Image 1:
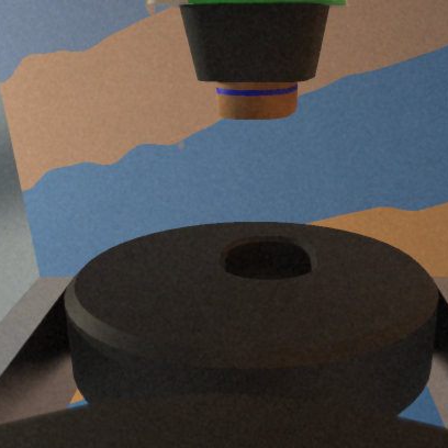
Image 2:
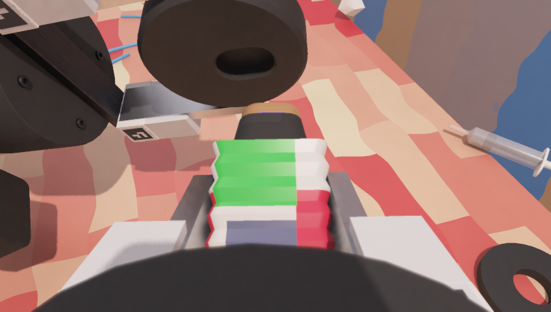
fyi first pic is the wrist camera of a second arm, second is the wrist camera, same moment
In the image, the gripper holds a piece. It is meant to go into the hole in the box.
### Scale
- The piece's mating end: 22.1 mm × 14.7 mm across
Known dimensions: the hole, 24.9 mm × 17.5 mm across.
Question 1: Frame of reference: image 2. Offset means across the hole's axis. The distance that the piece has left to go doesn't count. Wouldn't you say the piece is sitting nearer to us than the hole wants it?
Yes
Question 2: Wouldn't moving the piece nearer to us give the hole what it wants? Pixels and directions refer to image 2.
No
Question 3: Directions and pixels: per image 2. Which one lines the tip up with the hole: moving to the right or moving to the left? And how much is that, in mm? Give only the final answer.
Left, 10.4 mm
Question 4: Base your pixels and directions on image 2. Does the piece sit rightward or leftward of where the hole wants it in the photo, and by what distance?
Rightward, 10.4 mm
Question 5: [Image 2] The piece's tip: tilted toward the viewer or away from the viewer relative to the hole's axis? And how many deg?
0°
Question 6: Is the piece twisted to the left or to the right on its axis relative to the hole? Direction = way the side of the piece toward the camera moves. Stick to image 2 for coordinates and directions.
Right
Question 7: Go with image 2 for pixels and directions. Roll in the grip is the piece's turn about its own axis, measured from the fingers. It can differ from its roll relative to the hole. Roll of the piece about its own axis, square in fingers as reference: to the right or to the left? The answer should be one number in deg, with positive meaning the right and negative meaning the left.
0
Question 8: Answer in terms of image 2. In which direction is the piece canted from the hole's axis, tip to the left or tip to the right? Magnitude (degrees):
0°
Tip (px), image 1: (258, 113)
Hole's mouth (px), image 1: (268, 255)
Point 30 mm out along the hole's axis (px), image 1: (268, 104)
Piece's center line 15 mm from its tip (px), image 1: (257, 35)
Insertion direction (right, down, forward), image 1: [0.00, 0.94, 0.34]
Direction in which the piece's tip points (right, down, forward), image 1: [0.01, 0.94, 0.35]
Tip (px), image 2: (270, 113)
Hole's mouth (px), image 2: (245, 64)
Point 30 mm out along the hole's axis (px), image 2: (243, 126)
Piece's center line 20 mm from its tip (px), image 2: (270, 161)
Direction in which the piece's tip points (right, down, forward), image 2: [-0.01, -0.89, 0.45]
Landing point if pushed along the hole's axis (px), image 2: (270, 57)
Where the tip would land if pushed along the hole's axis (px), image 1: (259, 238)
